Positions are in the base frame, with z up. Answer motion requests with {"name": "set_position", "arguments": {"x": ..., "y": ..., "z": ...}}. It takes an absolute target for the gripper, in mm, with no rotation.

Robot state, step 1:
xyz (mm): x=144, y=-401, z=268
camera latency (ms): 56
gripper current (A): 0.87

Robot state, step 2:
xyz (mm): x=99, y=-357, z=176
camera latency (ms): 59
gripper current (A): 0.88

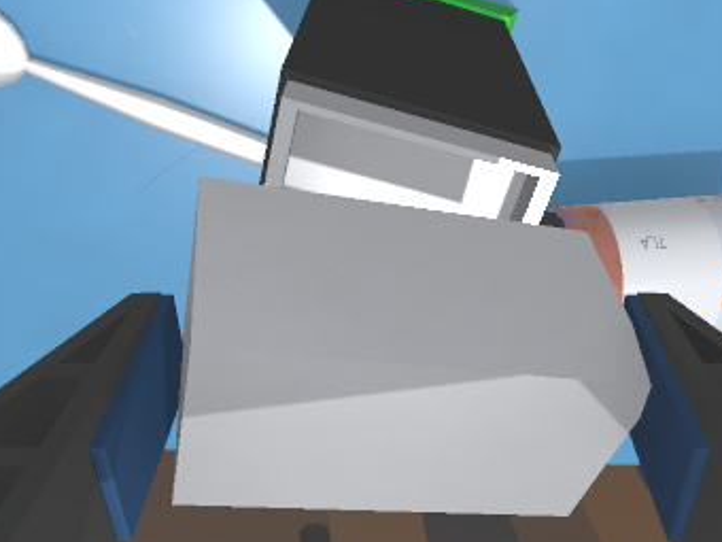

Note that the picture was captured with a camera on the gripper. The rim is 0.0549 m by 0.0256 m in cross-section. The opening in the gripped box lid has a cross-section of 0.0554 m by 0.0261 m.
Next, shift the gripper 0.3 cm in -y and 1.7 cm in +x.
{"name": "set_position", "arguments": {"x": 116, "y": -360, "z": 176}}
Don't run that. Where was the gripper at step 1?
x=144, y=-401, z=268
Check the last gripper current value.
0.88 A
